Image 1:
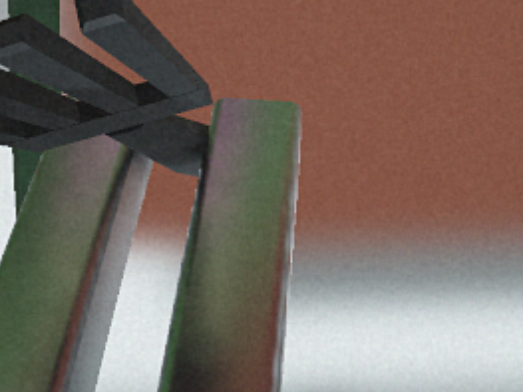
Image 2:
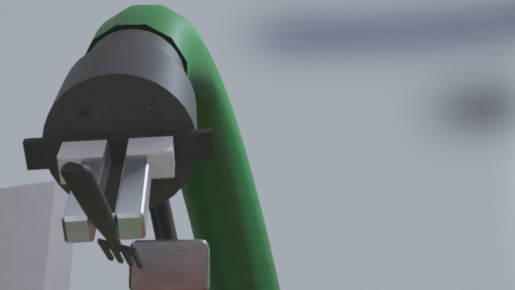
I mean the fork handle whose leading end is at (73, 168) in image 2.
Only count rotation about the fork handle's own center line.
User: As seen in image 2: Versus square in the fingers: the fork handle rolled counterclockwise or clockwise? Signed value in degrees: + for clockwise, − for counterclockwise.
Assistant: 19

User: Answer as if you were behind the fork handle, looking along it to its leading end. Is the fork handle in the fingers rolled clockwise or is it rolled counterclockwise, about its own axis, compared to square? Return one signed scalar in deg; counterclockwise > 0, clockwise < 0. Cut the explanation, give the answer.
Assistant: 19

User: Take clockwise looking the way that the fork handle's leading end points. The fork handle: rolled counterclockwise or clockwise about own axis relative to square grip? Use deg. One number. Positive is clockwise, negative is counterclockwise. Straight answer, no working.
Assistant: -19

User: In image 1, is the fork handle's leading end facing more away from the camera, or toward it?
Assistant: Away
